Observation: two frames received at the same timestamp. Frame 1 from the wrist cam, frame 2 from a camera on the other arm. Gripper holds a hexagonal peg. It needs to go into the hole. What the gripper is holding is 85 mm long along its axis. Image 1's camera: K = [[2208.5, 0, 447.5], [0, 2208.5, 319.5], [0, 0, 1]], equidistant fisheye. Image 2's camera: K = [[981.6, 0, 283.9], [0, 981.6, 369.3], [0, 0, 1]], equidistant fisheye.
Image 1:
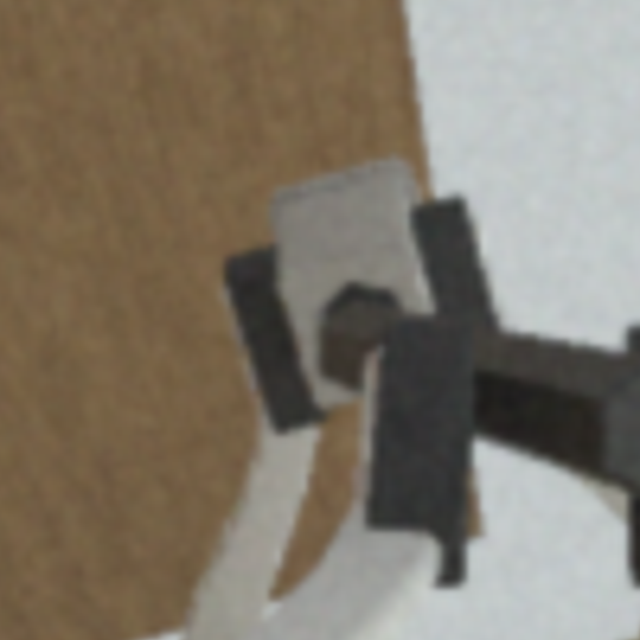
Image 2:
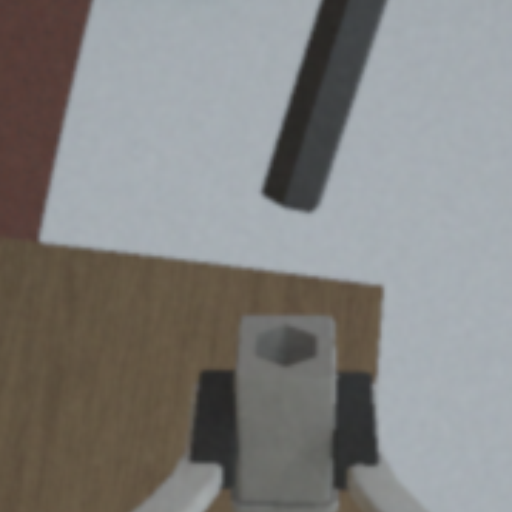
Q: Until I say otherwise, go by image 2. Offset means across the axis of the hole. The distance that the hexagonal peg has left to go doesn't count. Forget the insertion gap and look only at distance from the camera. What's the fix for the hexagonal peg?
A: Move it toward the camera.
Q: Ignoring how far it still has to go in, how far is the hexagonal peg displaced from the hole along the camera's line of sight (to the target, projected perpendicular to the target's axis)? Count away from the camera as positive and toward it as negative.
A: +6.0 mm
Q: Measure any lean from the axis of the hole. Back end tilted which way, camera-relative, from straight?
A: Away from the camera.
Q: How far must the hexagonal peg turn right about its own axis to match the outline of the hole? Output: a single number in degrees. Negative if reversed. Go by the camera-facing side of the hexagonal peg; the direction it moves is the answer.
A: 15.4
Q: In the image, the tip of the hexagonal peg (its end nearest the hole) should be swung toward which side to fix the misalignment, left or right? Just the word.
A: right
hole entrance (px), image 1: [362, 326]
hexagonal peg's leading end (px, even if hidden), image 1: [355, 348]
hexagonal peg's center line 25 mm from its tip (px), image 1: [419, 366]
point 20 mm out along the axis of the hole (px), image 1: [367, 390]
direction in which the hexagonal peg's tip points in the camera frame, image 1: [-0.28, -0.05, 0.96]
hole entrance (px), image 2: [286, 345]
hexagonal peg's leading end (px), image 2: [289, 202]
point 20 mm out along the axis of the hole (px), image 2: [287, 237]
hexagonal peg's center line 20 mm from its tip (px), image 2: [329, 78]
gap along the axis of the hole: 0.0229 m
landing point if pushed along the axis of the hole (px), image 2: [287, 323]
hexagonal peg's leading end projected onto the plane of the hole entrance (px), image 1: [350, 277]
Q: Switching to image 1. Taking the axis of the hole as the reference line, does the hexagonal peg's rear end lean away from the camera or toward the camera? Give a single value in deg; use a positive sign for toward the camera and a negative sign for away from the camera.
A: 15.5
